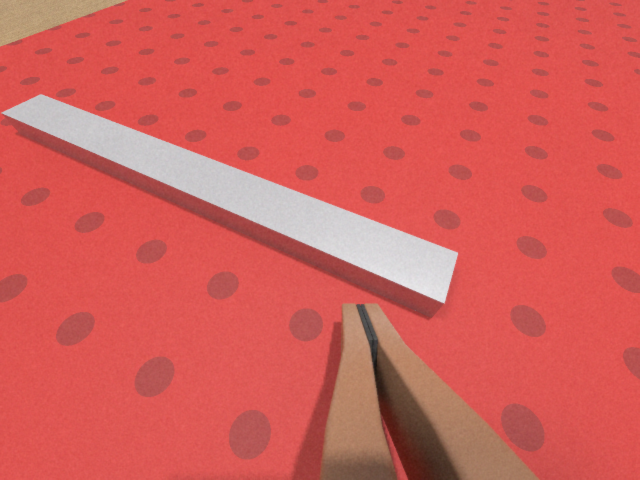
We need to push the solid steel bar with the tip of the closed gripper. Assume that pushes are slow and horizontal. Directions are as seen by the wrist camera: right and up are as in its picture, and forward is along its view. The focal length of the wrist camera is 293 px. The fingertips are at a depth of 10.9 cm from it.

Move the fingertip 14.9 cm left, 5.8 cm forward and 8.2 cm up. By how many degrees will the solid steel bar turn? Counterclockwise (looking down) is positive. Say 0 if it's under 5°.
0
